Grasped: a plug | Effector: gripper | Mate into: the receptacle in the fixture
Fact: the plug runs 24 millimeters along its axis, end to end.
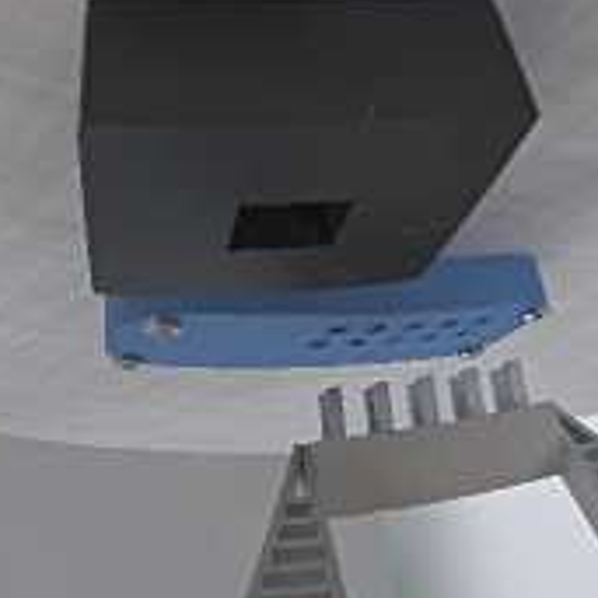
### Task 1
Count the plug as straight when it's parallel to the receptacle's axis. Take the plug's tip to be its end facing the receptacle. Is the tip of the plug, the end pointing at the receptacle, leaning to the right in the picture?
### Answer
Yes
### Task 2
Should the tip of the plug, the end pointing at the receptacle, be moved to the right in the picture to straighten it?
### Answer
No
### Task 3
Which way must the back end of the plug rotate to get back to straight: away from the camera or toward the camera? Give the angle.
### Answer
Toward the camera, 4°
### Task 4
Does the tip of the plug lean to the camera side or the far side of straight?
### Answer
It leans to the camera side, by 4°.
